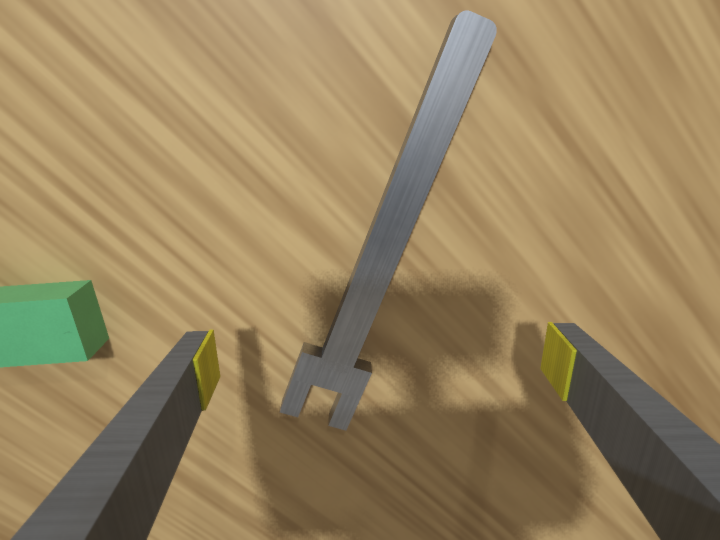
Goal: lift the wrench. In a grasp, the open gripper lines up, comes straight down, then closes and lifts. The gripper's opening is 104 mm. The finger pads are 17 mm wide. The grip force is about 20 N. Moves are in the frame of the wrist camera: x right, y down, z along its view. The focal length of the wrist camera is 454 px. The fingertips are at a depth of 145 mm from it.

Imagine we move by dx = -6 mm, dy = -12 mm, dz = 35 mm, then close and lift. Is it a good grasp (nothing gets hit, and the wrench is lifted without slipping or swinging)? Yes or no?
Yes

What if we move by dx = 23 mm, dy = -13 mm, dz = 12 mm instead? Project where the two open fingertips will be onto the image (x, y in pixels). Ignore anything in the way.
[295, 310] and [594, 303]

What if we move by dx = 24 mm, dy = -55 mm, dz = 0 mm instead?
[292, 179] and [617, 174]

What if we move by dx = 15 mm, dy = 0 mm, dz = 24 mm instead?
[278, 341] and [558, 335]
